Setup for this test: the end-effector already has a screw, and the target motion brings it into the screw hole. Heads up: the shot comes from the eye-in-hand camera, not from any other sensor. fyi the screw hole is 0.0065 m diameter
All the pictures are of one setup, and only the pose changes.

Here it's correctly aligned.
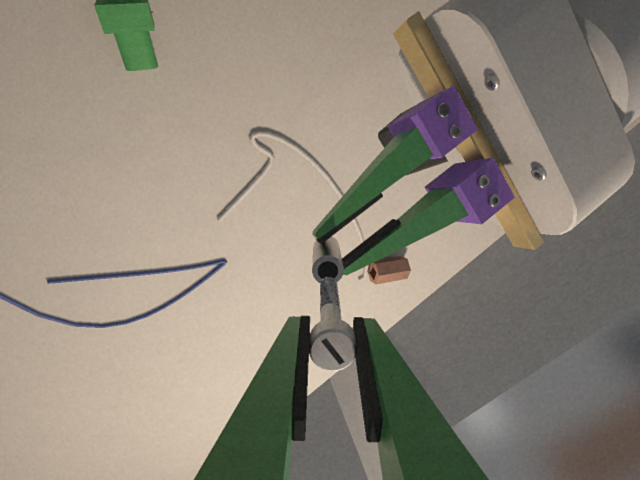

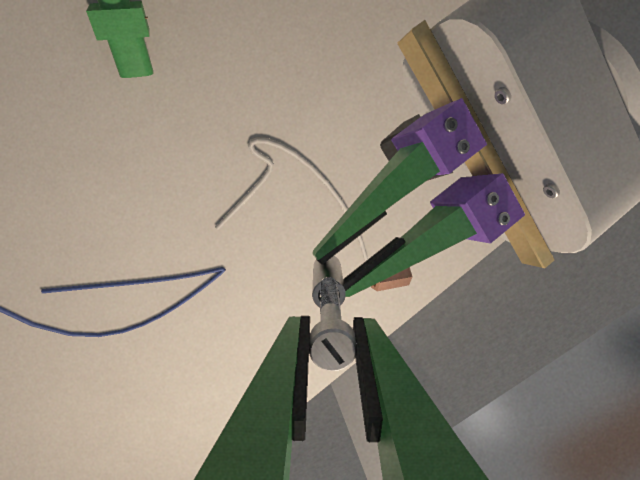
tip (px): [328, 284]
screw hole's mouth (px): [328, 295]
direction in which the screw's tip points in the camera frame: [-0.01, -0.28, 0.96]

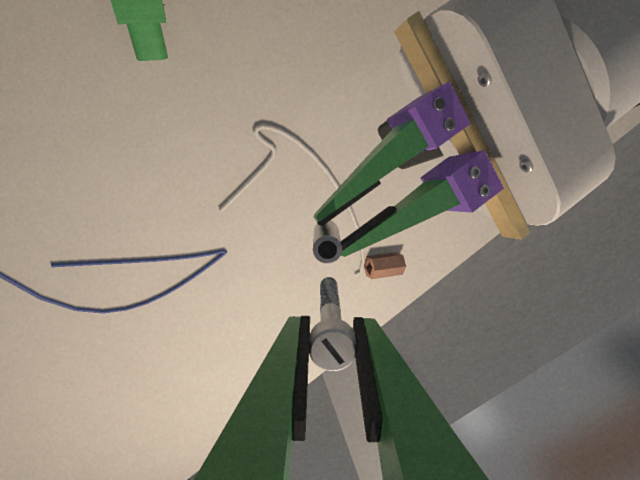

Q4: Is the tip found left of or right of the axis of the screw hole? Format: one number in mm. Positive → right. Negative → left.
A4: -0.3
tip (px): [328, 284]
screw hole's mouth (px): [327, 250]
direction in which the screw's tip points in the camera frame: [-0.01, -0.28, 0.96]

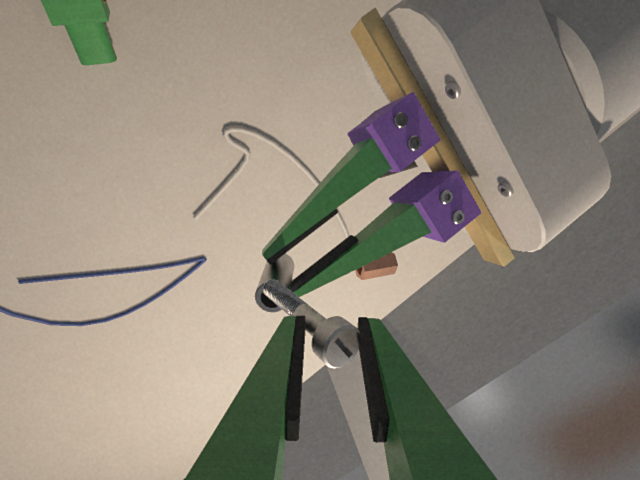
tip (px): [270, 286]
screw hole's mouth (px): [271, 297]
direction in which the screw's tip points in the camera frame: [-0.55, -0.27, 0.79]

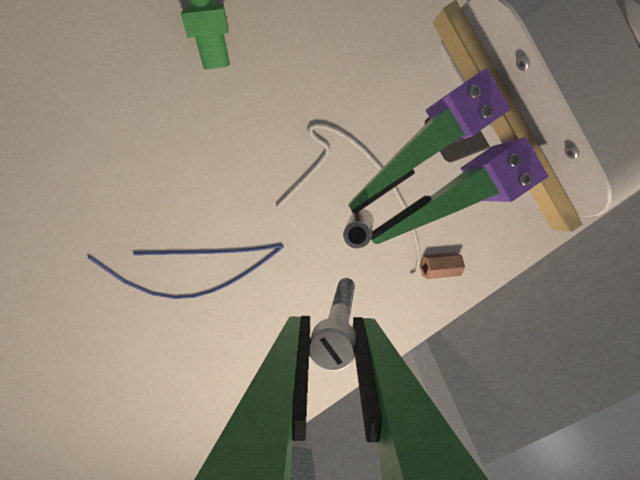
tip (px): [346, 285]
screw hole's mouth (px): [357, 235]
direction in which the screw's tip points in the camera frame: [0.15, -0.27, 0.95]

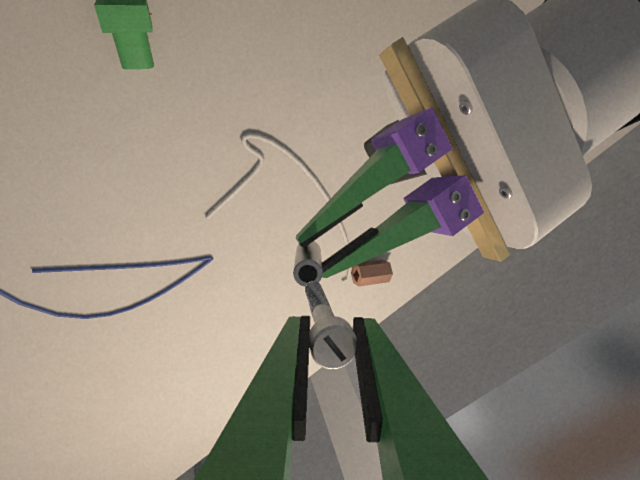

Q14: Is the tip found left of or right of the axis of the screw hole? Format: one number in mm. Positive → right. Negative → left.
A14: 1.7
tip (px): [313, 288]
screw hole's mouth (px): [307, 273]
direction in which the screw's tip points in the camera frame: [-0.15, -0.23, 0.96]

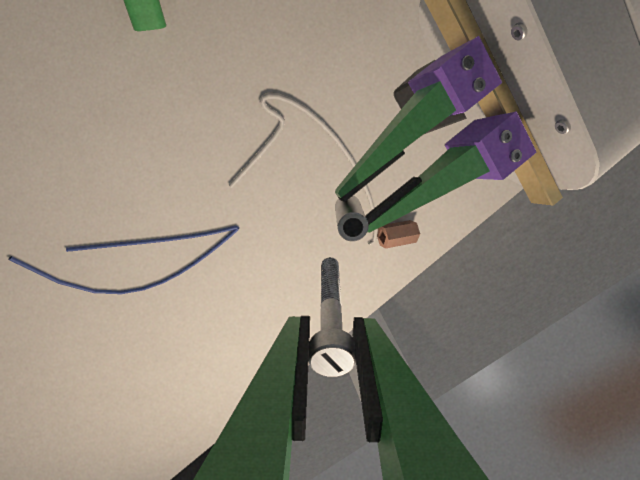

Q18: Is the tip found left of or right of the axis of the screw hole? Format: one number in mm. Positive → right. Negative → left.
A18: -8.3
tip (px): [330, 264]
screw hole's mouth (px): [353, 227]
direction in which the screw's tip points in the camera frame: [0.00, -0.54, 0.84]

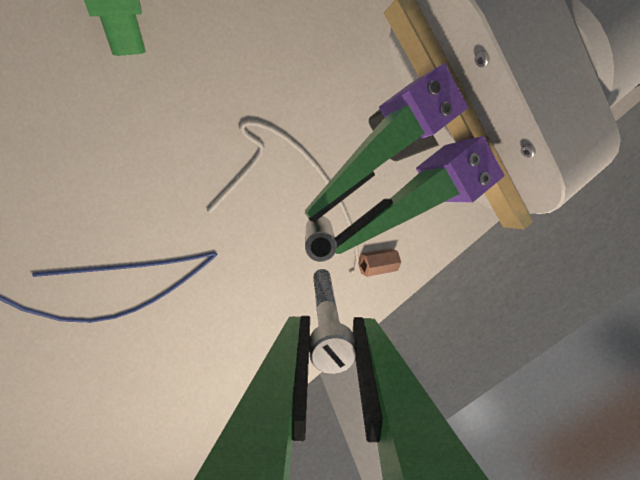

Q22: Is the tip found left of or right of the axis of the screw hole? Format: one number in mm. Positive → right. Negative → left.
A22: -0.6
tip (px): [321, 276]
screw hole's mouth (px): [320, 247]
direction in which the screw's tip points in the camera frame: [-0.07, -0.39, 0.92]
